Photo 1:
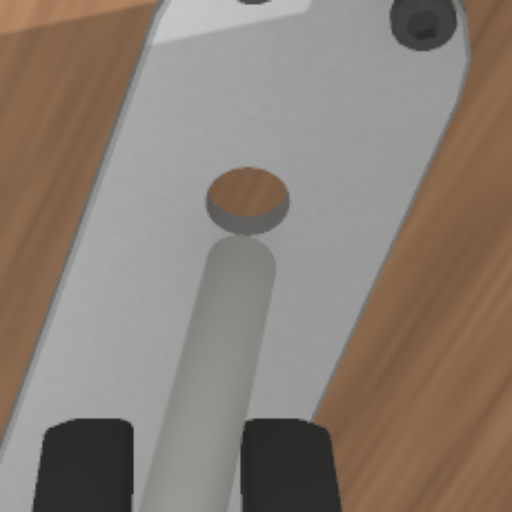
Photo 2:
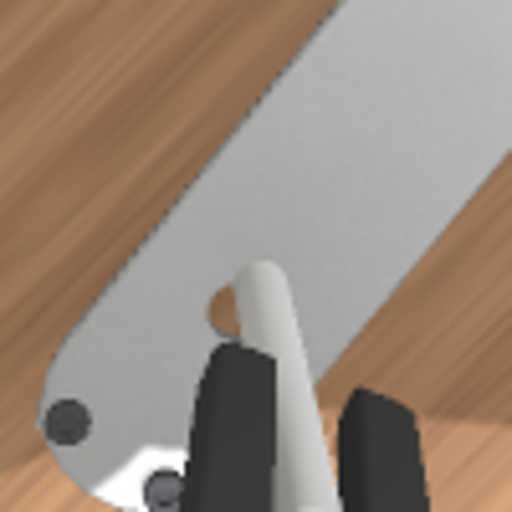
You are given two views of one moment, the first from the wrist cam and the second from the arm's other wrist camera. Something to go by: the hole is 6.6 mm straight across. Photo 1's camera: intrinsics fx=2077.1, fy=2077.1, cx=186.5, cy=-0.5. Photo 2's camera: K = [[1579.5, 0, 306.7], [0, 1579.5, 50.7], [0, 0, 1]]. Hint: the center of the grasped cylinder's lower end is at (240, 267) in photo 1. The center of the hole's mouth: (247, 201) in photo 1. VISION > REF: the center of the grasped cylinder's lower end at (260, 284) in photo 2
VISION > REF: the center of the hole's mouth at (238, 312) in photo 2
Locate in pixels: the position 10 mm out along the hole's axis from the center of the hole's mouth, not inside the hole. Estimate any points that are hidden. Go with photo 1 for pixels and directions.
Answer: (249, 283)

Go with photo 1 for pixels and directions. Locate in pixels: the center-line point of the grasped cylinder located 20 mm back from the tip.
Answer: (208, 403)

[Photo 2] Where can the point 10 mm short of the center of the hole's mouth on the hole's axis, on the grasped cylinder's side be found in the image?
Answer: (243, 346)

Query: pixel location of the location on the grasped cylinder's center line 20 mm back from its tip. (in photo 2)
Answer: (282, 394)

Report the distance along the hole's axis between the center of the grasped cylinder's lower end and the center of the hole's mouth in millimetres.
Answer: 2.6 mm

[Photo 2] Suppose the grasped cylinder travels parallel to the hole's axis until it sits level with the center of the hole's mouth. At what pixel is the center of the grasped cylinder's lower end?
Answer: (258, 276)

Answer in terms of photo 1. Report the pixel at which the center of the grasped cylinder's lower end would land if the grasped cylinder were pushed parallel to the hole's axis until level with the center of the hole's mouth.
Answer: (240, 246)

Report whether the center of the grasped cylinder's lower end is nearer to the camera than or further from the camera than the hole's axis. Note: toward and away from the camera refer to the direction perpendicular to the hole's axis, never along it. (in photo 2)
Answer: nearer

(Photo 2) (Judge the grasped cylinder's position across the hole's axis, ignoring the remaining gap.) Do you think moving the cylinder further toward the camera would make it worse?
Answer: Yes

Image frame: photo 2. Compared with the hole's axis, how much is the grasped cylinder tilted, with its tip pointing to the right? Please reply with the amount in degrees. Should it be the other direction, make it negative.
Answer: -1

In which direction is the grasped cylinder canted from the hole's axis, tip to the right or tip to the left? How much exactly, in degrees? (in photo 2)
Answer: 1° left

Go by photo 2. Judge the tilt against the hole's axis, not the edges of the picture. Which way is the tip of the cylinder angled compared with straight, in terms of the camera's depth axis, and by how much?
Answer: Toward the camera, 12°
